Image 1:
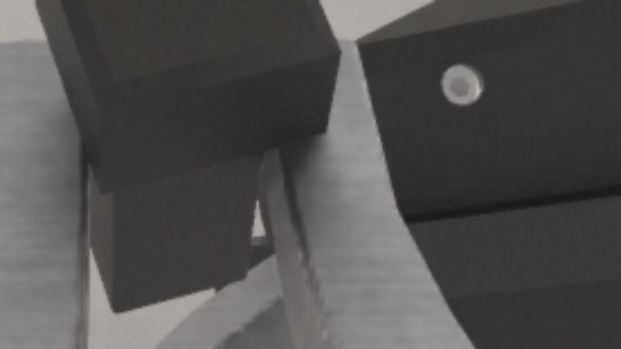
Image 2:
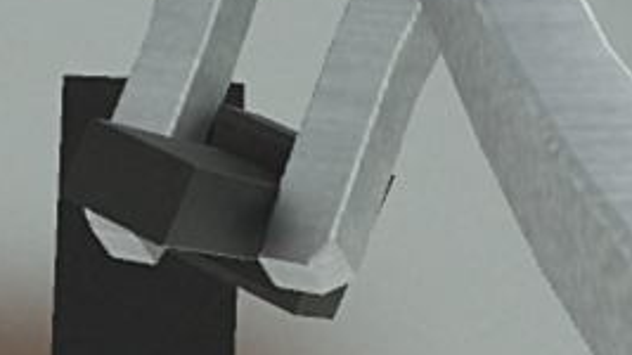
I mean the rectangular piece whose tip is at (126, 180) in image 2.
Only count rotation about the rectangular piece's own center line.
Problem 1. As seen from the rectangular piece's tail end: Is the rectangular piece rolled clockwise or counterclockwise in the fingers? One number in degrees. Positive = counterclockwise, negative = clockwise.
+16
